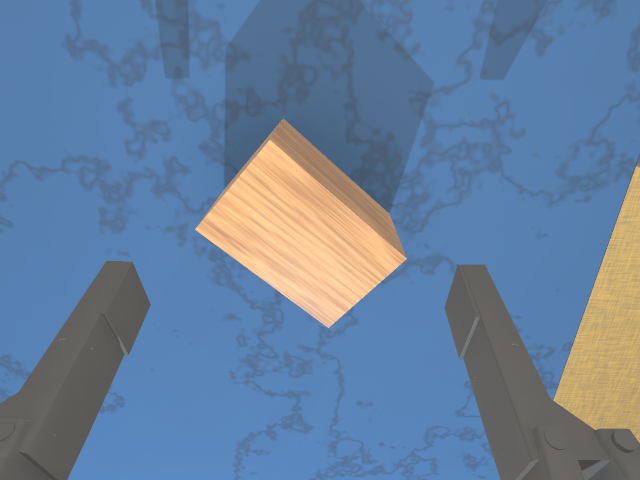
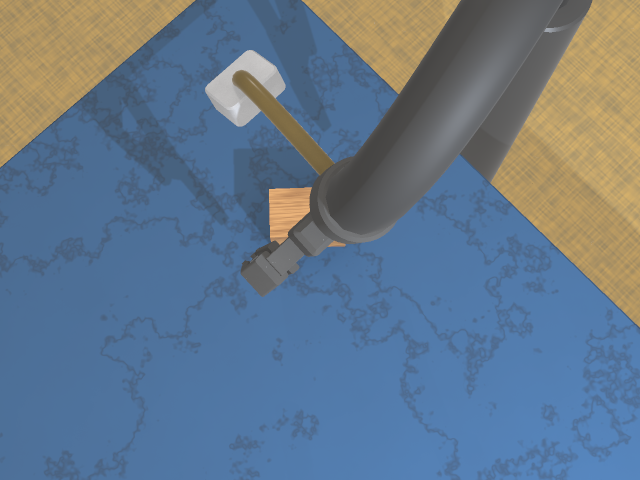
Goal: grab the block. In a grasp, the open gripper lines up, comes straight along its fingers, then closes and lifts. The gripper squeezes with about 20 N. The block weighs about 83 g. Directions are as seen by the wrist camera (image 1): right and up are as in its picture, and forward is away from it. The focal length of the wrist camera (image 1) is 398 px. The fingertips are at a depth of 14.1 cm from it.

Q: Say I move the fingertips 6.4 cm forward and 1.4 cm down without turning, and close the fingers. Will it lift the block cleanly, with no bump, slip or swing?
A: No

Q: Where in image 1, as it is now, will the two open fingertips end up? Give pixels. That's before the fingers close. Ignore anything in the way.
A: [197, 297] and [409, 299]

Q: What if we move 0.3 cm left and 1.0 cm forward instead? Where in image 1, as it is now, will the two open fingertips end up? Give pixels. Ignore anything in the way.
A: [146, 281] and [434, 283]

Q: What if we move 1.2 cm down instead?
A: [142, 318] and [450, 321]

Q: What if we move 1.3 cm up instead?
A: [142, 247] and [450, 250]

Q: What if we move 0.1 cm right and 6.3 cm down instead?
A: [145, 462] and [453, 467]

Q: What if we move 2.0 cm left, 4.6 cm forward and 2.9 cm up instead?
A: [143, 211] and [375, 213]

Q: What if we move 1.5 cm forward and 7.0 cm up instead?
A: [159, 102] and [438, 103]

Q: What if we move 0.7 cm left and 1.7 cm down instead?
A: [121, 330] and [429, 334]

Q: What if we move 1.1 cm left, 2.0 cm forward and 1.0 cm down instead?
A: [136, 302] and [406, 305]
